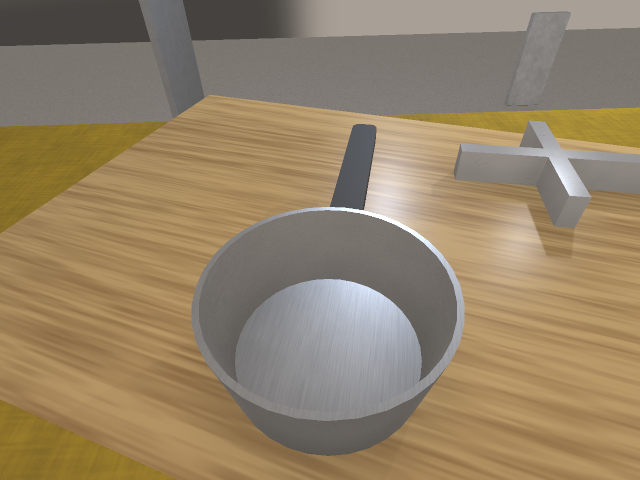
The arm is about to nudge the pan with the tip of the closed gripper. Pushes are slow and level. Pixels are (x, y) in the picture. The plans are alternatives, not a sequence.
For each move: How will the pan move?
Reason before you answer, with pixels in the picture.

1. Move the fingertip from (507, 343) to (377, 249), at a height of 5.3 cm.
Center of mass: (330, 315)
Looking along the push, its line passes 4.0 cm right of the center of mass.
Pushing on the right turns it counterclockwise.
Answer: It slides, and turns counterclockwise by about 30° (seen from above).

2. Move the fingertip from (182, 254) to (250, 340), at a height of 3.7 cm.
Center of mass: (330, 315)
Looking along the push, its line passes 4.9 cm right of the center of mass.
Pushing on the right turns it counterclockwise.
Answer: It slides, and turns counterclockwise by about 30° (seen from above).
